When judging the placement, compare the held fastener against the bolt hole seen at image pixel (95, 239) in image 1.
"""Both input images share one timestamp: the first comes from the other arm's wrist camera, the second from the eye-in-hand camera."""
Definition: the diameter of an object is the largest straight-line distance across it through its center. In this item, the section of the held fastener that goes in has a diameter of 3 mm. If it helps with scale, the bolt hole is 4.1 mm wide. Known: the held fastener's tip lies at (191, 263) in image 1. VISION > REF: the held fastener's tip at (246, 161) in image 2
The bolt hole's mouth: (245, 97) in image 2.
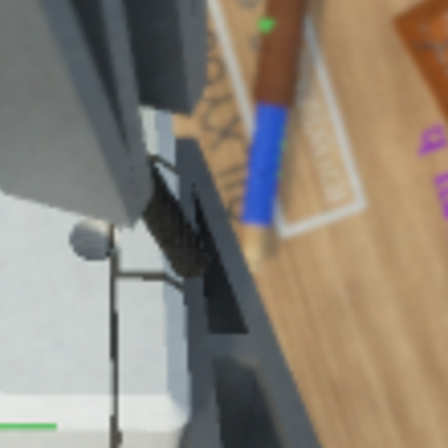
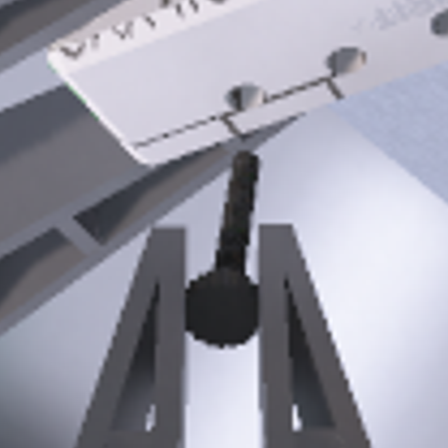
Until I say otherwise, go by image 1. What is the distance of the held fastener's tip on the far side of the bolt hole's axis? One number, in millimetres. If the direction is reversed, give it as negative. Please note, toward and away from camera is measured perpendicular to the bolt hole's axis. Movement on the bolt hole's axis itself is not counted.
-3
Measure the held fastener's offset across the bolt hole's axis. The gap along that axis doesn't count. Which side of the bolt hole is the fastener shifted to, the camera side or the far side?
The camera side, 3 mm.
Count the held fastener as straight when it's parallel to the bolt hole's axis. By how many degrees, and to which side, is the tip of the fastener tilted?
23° to the right
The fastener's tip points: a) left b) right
b
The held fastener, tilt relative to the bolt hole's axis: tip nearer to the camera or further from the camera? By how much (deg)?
Further, 3 degrees
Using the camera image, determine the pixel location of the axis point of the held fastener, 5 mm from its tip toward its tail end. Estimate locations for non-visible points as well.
(170, 228)
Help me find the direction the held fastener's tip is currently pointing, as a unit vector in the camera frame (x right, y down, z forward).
[0.36, 0.68, 0.64]
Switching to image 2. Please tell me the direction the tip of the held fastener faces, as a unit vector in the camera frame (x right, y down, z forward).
[0.06, -0.49, 0.87]
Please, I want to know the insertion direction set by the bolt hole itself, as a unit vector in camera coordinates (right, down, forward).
[-0.11, -0.77, 0.63]
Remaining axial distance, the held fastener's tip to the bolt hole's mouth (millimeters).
2 mm
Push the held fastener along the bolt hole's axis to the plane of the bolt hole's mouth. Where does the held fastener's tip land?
(244, 146)
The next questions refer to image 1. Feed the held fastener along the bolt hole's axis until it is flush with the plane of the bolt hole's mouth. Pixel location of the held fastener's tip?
(189, 278)
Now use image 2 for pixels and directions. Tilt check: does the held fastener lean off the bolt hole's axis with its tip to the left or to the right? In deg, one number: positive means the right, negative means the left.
+8
